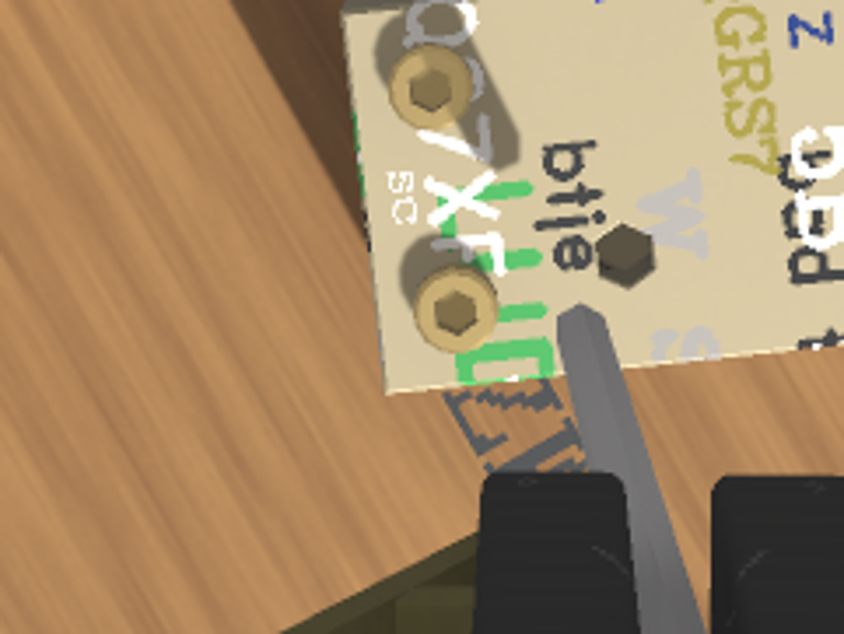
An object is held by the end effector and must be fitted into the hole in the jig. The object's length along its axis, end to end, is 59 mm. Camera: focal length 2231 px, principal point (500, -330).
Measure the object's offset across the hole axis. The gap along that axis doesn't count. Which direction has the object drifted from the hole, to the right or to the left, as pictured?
It has drifted to the left.
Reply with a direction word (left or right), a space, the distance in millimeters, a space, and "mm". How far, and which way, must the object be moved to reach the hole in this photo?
right 3 mm
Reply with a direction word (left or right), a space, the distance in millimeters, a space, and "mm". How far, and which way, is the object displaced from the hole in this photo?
left 3 mm
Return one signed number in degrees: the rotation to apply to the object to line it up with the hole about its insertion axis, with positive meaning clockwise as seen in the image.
-7
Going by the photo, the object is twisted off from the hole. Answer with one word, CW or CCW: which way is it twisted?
CW
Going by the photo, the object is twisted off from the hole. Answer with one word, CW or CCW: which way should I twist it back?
CCW
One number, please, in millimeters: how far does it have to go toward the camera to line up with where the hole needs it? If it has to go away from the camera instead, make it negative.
+2 mm
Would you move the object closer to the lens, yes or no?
Yes
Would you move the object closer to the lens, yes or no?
Yes
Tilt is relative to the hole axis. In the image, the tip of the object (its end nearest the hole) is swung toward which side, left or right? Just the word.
left
